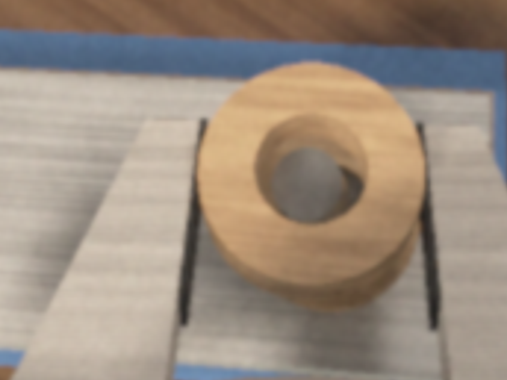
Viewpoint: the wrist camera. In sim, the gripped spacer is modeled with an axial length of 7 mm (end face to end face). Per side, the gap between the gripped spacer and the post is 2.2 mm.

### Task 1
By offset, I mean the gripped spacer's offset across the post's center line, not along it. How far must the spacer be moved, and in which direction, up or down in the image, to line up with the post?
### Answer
1.3 mm up

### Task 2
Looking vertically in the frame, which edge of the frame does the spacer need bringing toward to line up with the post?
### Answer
The top edge

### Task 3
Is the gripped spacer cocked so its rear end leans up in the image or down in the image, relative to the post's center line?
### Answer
up

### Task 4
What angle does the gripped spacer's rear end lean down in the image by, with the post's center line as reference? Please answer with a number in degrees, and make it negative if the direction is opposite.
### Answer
-11.7

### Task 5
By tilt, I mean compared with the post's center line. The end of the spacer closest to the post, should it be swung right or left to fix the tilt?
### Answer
It should be swung right.

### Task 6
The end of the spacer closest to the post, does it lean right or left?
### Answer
It leans left.

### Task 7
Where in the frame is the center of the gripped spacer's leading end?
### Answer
(310, 188)

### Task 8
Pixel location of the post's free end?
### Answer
(306, 183)

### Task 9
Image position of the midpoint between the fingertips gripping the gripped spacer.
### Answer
(311, 135)

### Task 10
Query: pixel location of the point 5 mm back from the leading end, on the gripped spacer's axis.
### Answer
(311, 172)

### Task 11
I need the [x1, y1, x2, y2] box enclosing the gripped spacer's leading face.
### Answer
[201, 87, 419, 301]

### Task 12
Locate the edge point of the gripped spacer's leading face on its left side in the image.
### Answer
(201, 185)

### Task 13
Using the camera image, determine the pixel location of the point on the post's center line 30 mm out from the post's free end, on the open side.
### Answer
(270, 133)

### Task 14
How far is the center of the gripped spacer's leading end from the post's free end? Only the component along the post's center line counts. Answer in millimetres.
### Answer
Hard to tell from nearly end-on: roughly 0 to 10 mm. A look from the side would settle it.

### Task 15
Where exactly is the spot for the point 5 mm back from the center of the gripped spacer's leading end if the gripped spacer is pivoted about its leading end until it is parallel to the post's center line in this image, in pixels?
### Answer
(305, 181)
